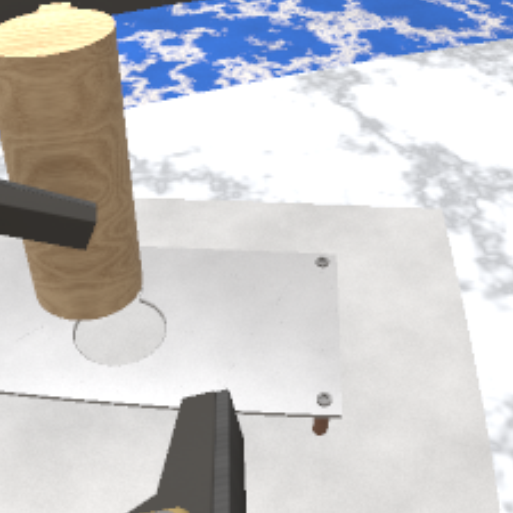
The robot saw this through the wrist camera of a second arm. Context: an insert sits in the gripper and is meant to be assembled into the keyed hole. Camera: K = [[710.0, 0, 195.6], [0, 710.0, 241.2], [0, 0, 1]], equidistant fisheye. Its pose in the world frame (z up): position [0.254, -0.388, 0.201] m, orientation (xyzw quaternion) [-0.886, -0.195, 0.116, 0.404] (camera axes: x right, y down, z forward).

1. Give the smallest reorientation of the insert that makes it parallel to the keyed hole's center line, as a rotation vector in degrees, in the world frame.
[3, 1, 0]
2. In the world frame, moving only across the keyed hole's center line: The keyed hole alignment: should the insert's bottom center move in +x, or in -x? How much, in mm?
-x, 6 mm
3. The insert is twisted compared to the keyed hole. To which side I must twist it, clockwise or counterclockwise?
Clockwise
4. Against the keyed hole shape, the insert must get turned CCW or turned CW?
CW
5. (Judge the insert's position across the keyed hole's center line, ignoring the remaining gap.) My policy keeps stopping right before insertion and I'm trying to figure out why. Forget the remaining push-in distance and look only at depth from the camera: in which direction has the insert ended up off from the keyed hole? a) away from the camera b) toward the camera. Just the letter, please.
b
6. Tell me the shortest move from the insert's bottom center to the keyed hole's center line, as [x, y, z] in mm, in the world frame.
[-5.8, 17.8, 0.0]
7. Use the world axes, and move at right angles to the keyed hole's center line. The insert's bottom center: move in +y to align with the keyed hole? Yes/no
Yes
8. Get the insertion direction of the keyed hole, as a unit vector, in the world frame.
[0.00, 0.00, -1.00]
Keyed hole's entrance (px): (119, 329)
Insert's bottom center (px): (88, 282)
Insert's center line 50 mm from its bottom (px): (62, 129)
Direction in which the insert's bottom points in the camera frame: [0.04, 0.79, 0.61]
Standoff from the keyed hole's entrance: 40 mm
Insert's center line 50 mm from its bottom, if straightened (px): (60, 134)
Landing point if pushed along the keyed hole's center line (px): (107, 370)
